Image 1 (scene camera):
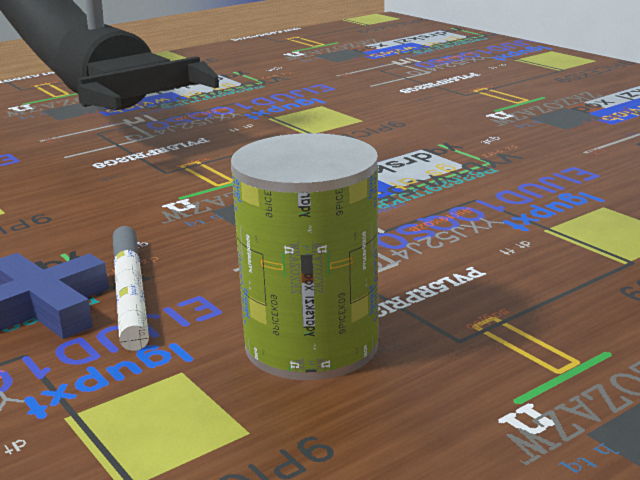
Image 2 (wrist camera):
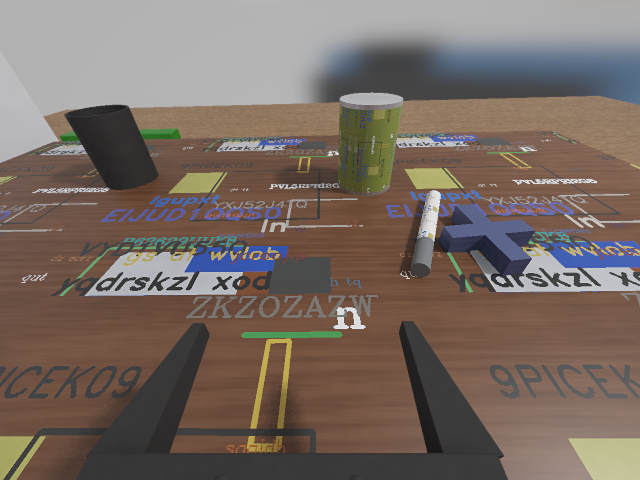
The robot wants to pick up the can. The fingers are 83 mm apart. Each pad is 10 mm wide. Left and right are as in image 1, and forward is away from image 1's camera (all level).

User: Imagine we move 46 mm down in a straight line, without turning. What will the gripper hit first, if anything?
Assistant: The table
